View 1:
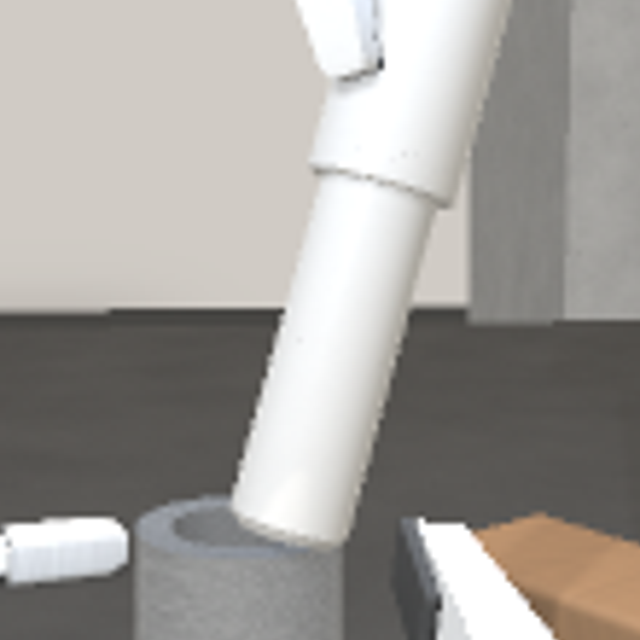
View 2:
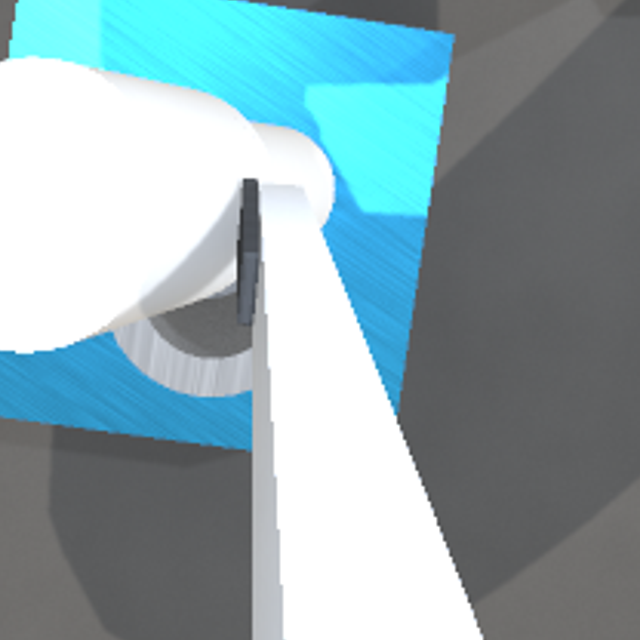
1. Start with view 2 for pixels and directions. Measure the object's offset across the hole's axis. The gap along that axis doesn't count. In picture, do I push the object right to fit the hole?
No
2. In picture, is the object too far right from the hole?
Yes
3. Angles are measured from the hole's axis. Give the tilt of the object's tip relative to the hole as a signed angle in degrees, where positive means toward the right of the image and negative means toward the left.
+16°
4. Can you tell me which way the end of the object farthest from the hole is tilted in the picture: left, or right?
Left
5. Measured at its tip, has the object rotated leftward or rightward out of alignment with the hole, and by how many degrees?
Rightward, 16°
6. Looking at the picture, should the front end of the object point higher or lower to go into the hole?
higher
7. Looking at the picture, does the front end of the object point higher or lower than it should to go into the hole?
lower
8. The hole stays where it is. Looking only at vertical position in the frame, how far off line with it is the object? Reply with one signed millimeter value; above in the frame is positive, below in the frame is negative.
+13.9 mm
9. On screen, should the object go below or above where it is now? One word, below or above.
below
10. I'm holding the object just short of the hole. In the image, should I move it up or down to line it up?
down
